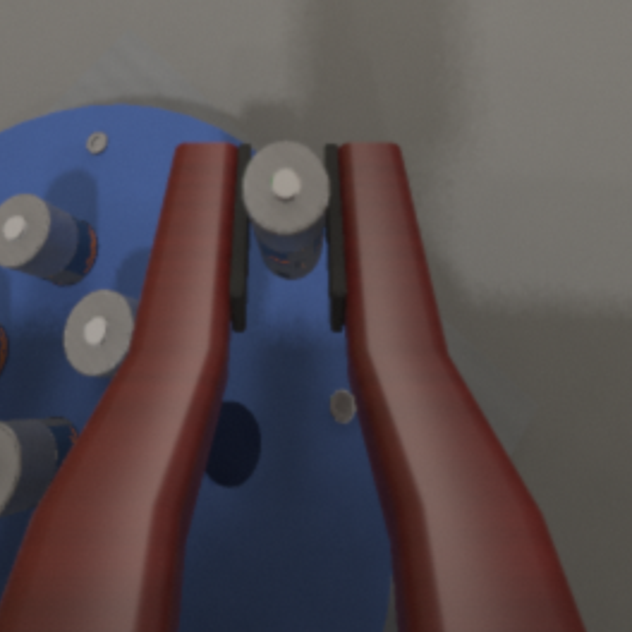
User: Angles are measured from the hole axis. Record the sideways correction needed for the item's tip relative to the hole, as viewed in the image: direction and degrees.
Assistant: Right, 6°
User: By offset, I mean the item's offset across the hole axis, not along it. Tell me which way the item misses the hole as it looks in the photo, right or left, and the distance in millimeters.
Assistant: Right, 12 millimeters
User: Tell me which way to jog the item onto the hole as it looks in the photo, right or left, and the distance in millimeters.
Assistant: Left, 12 millimeters
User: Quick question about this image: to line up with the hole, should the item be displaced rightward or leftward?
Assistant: It should be displaced leftward.
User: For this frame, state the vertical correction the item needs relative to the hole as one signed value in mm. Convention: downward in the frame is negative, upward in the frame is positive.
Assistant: -26 mm
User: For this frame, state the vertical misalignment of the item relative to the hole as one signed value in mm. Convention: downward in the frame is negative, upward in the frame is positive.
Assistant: +26 mm
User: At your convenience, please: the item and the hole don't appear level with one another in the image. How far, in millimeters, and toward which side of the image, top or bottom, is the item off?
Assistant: Toward the top, 26 mm
